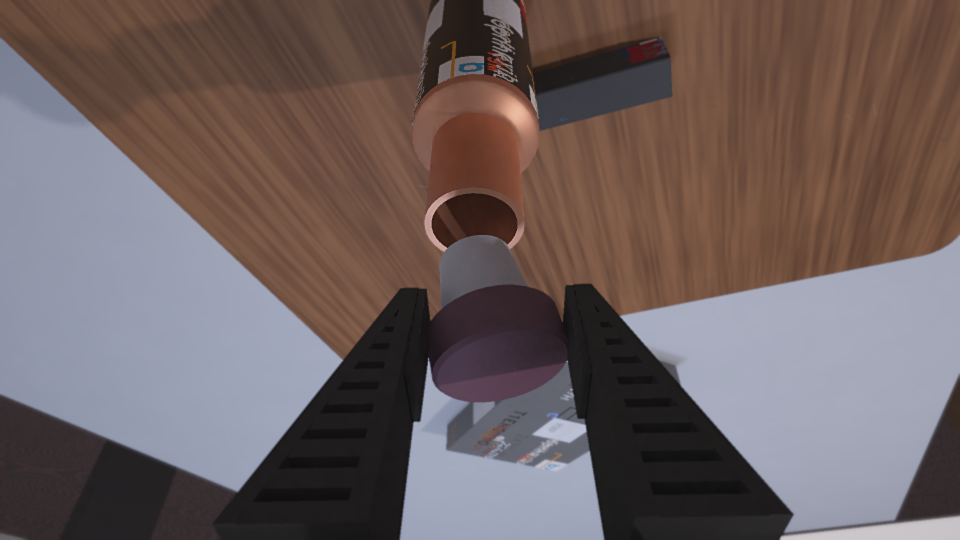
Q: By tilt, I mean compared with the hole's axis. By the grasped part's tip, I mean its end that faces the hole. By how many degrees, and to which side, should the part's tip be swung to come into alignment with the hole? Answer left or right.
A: 11 degrees, right

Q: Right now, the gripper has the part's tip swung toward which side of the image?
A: Left

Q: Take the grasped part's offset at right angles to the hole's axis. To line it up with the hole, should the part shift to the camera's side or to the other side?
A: the camera's side

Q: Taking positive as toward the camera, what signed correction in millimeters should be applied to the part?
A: +4.0 mm
